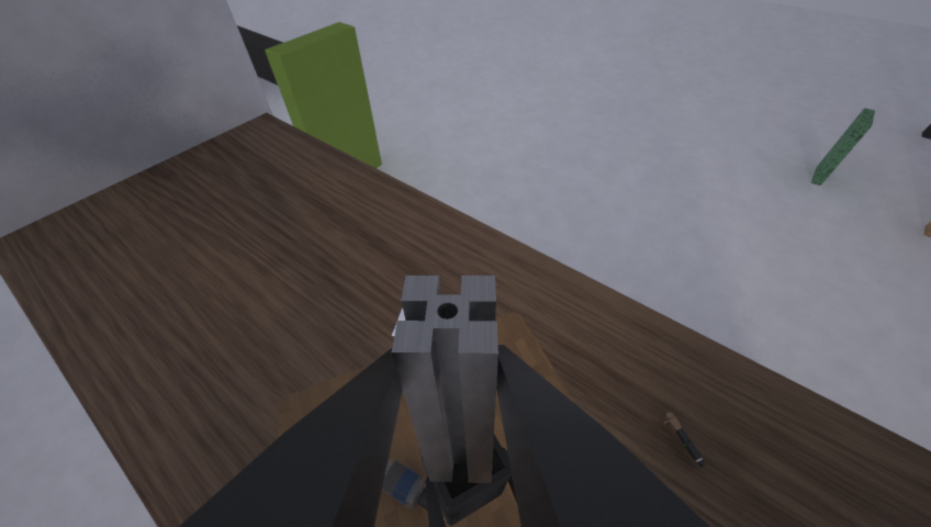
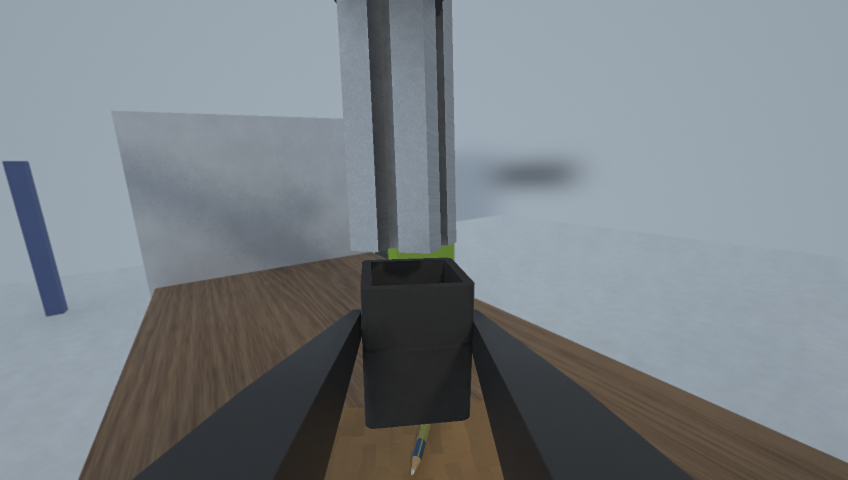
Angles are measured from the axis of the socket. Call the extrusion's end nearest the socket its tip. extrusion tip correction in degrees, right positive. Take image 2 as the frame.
-2
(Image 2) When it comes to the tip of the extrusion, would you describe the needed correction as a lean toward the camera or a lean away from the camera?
Away
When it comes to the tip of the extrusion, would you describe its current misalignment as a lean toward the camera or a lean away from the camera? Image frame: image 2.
Toward
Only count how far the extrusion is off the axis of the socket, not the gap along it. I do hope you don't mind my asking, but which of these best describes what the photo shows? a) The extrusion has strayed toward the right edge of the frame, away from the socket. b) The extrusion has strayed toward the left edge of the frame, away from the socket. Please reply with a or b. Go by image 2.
b
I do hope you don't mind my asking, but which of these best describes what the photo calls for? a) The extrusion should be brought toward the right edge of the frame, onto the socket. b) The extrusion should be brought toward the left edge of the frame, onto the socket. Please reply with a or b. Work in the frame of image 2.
a
